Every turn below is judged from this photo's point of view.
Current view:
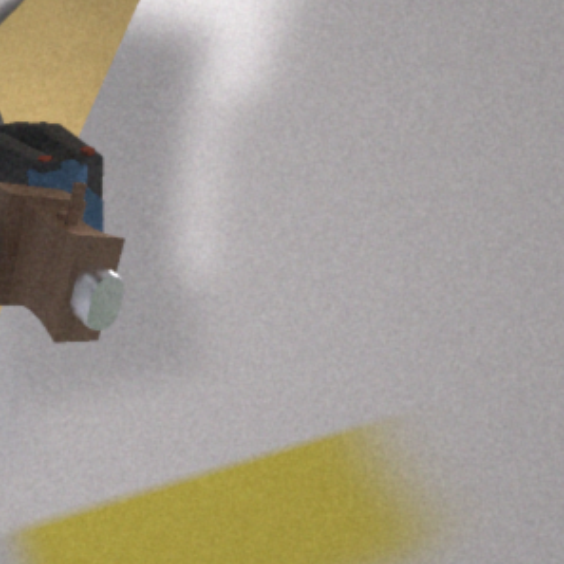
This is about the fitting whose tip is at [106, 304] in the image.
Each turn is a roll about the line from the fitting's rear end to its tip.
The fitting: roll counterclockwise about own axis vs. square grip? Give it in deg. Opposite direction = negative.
-18
